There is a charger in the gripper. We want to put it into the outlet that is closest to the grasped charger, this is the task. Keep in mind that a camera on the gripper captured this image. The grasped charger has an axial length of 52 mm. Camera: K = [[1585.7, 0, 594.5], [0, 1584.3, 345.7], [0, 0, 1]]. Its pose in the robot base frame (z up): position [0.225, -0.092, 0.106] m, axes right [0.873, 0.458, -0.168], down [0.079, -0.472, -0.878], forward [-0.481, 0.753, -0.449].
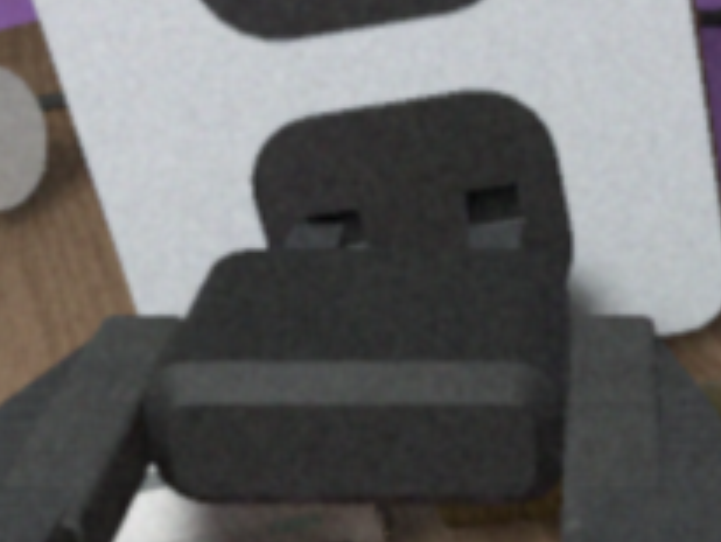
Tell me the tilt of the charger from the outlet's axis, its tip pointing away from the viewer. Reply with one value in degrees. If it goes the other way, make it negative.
0

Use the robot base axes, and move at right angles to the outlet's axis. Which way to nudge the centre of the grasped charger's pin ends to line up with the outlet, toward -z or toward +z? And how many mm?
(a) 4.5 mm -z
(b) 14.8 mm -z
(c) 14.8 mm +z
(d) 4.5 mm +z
a

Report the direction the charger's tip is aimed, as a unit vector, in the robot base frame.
[-0.46, 0.89, 0.00]

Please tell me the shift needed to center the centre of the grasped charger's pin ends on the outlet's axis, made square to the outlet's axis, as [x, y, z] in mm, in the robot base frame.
[-1.9, -1.0, -4.5]

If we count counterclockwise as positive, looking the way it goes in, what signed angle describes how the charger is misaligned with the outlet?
-10°

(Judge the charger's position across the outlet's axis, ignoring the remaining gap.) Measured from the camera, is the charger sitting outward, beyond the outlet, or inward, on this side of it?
Inward

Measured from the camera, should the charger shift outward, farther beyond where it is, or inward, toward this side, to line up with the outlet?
Outward

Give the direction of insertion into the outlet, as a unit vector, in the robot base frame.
[-0.46, 0.89, 0.00]
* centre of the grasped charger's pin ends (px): [408, 238]
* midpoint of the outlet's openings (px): [414, 218]
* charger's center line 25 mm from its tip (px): [385, 326]
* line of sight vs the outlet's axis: 23°
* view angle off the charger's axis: 24°
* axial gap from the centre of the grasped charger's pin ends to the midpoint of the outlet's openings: 17.9 mm
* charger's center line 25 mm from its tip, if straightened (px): [385, 326]
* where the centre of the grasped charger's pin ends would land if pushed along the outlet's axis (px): [422, 186]
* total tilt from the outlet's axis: 0°
